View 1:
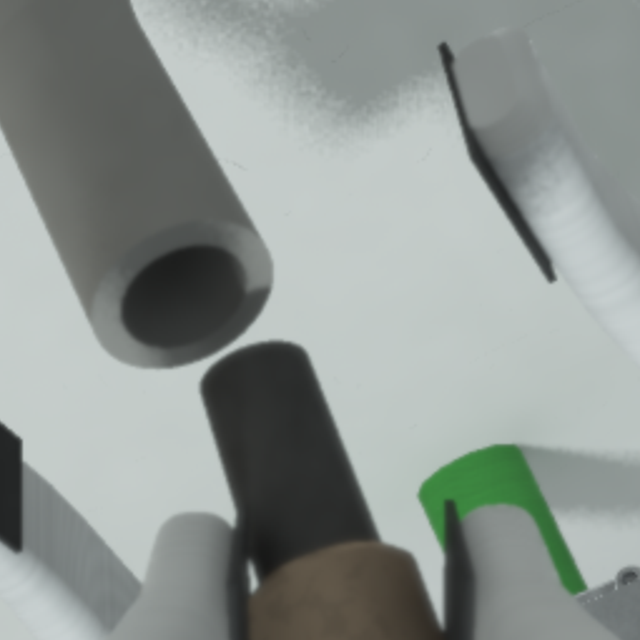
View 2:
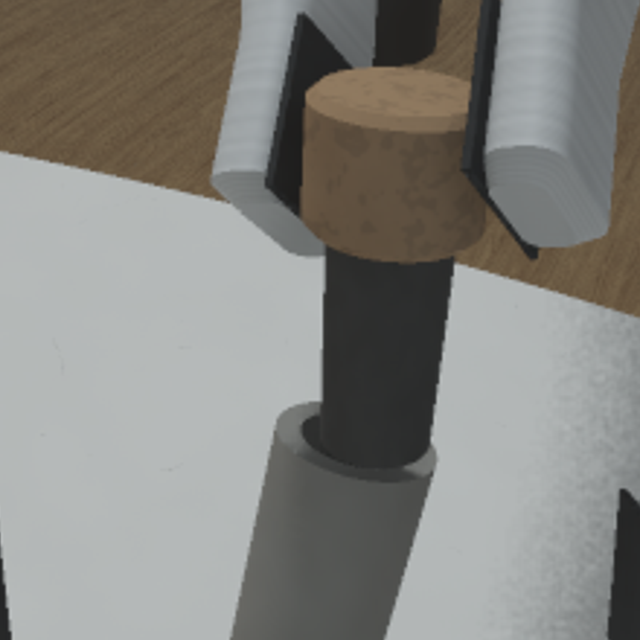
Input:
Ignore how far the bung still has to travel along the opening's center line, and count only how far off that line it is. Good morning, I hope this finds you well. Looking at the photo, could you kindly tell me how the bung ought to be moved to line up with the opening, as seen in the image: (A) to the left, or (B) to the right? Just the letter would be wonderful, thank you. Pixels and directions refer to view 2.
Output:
A
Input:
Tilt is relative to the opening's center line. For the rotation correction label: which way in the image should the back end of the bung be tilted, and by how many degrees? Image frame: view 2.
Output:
Right, 8°
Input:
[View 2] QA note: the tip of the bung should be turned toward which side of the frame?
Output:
Left
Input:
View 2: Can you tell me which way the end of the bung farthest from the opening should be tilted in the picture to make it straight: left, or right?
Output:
Right
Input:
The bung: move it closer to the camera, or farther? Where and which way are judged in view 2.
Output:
Farther
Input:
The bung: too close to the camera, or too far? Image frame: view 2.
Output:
Too close
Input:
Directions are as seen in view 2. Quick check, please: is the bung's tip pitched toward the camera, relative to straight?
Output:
No
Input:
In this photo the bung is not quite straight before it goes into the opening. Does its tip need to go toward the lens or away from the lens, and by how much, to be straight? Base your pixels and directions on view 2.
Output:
Toward the lens, 7°
